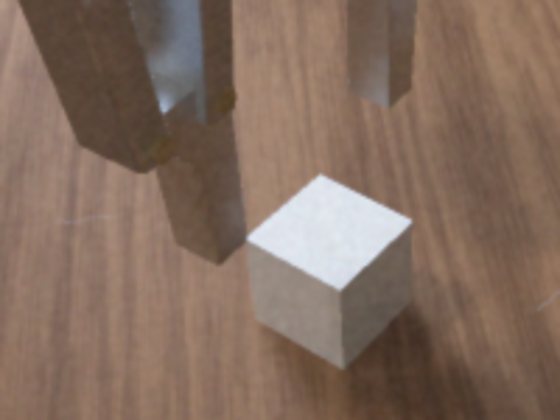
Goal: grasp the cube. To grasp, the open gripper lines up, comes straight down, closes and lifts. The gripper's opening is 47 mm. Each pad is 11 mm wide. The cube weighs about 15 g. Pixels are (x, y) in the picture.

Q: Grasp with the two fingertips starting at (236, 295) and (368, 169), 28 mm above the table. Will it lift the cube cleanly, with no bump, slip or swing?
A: No.
